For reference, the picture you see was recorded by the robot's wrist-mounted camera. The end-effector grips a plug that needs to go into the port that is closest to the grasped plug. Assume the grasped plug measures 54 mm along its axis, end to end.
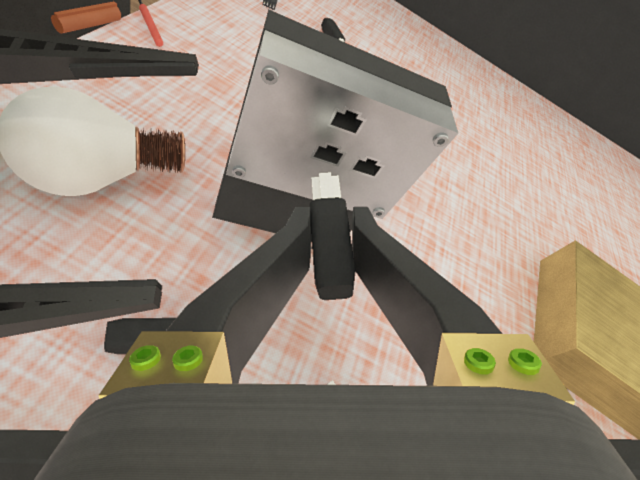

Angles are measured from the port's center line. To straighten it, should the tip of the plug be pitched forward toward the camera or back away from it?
The tip should be pitched back away from the camera.
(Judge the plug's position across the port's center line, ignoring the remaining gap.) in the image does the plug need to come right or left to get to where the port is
right
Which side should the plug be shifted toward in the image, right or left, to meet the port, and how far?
Right, 1.3 mm
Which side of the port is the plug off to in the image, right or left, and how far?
Left, 1.3 mm
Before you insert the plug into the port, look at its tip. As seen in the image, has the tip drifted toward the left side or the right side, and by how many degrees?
The left side, 5 degrees
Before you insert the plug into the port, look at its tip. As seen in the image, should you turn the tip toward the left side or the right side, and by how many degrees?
The right side, 5 degrees
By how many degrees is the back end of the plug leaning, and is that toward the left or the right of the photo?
5°, toward the right.
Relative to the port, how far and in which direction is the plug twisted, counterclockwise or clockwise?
It's twisted 24° counterclockwise.
